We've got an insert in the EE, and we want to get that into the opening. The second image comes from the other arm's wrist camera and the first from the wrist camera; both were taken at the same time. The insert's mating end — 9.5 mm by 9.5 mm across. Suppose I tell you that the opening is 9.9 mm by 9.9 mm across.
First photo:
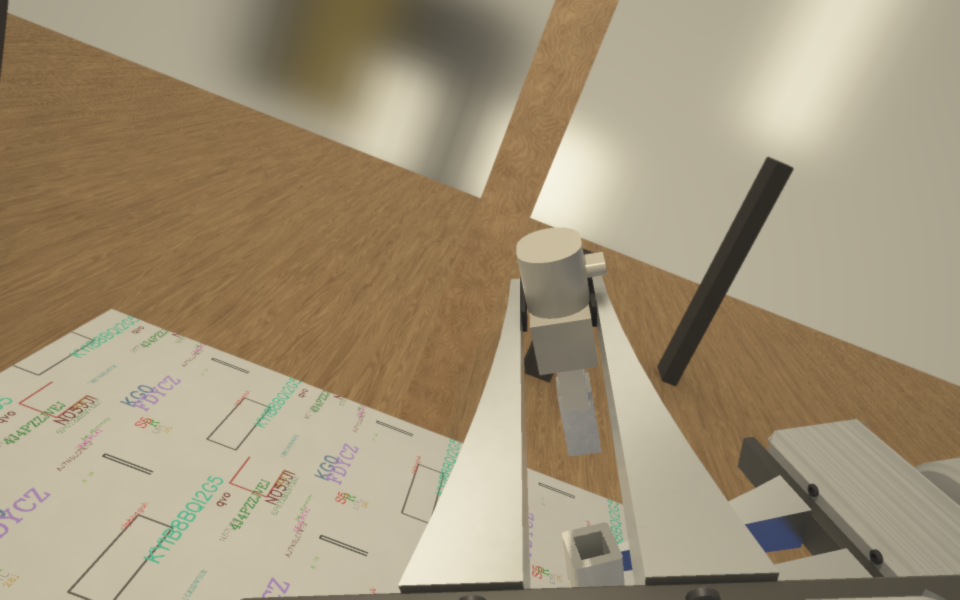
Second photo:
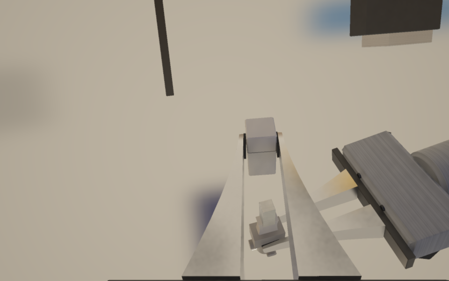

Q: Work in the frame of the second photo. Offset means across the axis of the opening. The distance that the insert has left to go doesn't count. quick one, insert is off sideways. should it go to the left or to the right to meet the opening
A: to the left
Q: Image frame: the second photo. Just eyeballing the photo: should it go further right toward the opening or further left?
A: It should go further left.
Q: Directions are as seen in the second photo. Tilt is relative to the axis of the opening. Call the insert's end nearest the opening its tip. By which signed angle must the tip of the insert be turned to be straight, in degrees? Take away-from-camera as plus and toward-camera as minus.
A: +3°
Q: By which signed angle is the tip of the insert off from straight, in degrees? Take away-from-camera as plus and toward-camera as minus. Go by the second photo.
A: -3°
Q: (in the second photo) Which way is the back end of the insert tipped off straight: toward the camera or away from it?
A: The back end is tipped away from the camera.
